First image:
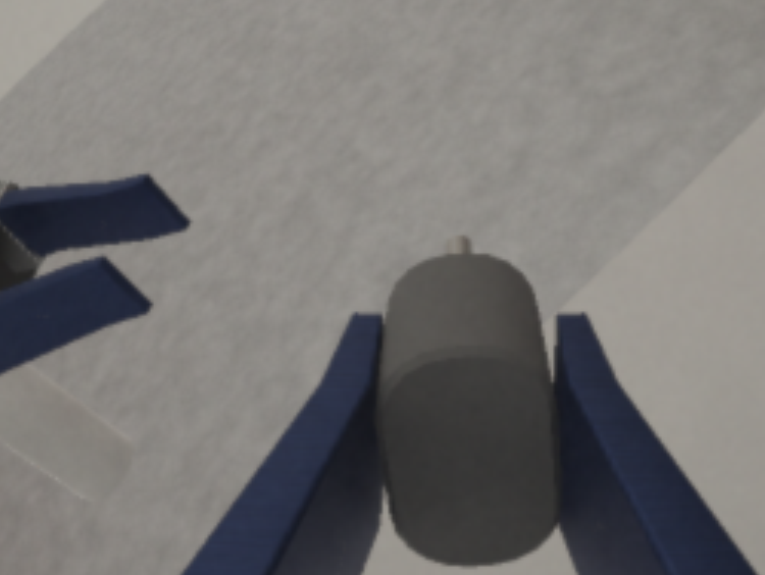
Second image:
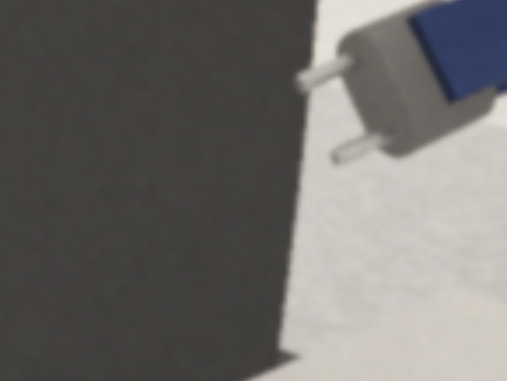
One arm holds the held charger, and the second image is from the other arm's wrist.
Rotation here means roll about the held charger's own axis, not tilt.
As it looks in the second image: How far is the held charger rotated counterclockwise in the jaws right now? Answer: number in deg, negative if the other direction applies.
-5.0
